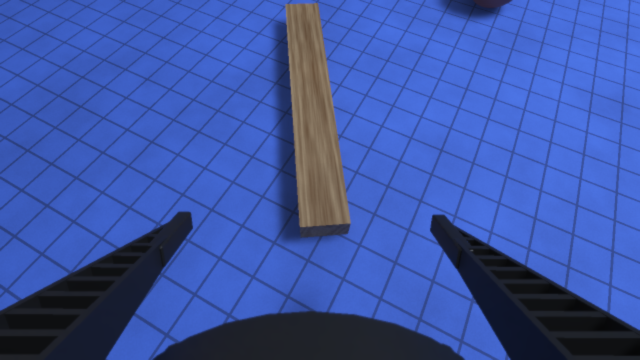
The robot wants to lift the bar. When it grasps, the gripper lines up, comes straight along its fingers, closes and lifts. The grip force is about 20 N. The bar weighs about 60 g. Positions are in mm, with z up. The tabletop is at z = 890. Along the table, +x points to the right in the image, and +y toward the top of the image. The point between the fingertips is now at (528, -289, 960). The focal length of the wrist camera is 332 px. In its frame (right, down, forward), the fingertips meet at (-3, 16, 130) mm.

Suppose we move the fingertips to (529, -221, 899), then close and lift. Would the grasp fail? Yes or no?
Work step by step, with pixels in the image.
Open fingertips: (243, 161) and (385, 163)
Their height above the table: 9 mm
Way in: clear.
The fingers overlap it by 14 mm from their tips.
Width at the pads: 29 mm
Once gripped, the pads press on it about 5° from head-on.
Weight: about 60 g
Center of mass: (311, 98)
The pads can hold that.
Answer: No
